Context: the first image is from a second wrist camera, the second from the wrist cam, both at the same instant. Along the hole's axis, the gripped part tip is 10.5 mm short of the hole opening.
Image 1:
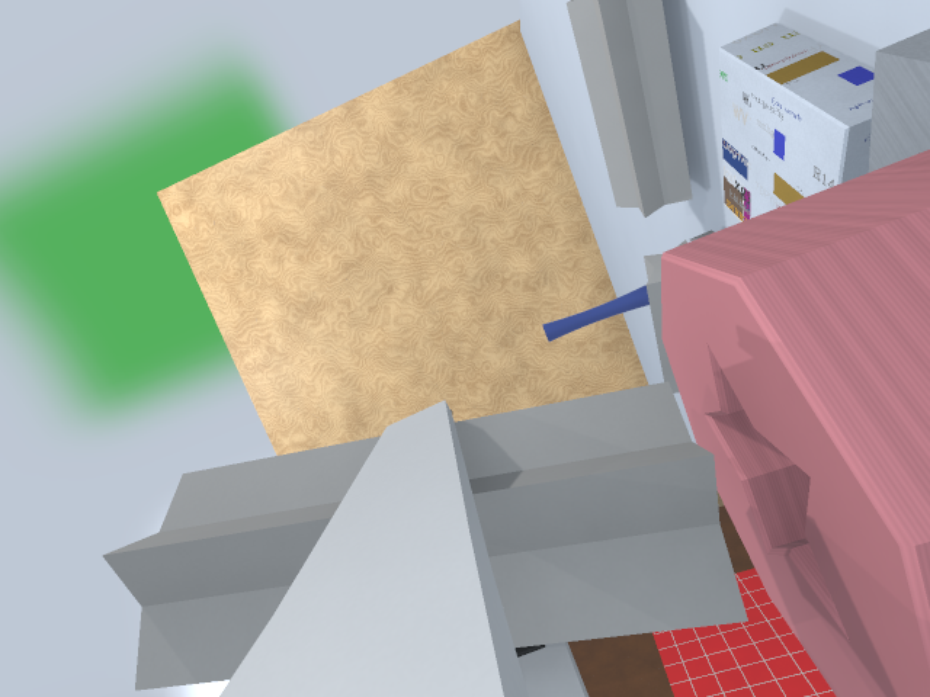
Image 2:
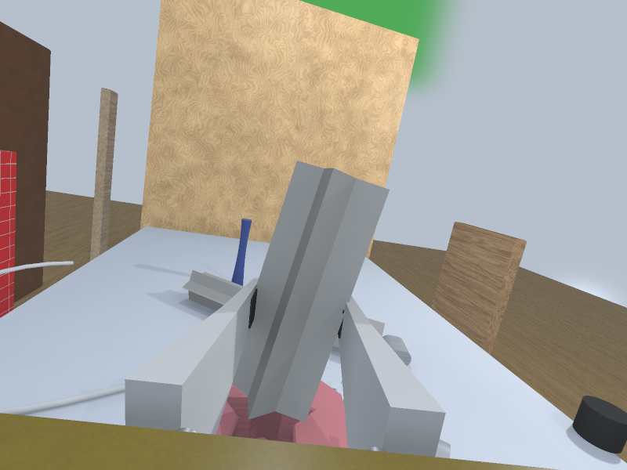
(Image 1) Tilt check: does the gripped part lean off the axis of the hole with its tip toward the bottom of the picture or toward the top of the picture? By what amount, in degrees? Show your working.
Tip at (699, 498)
50 mm back along its center line: (436, 538)
If it were straight, that would be at (446, 576)
The difference has a component of 39.3 px toward the top of the picture
At about 5.41 px/mm, that's 39.3 / 5.41 = 7.3 mm
Its back end leans asin(7.3 / 50) = 8° that way, so its tip points toward the bottom of the picture
Answer: Down, 8 degrees

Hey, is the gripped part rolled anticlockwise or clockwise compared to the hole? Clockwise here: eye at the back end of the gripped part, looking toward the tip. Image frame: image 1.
Anticlockwise

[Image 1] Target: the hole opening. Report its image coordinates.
(759, 479)

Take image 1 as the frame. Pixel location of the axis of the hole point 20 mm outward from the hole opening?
(648, 514)

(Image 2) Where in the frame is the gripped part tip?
(270, 392)

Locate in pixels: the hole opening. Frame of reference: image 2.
(267, 413)

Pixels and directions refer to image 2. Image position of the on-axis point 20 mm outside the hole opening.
(274, 376)

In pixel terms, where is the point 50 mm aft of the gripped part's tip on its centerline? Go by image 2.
(303, 296)

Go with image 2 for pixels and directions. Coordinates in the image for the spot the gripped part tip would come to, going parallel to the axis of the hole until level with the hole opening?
(266, 412)

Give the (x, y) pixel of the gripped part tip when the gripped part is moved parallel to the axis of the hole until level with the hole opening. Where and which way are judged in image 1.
(758, 479)
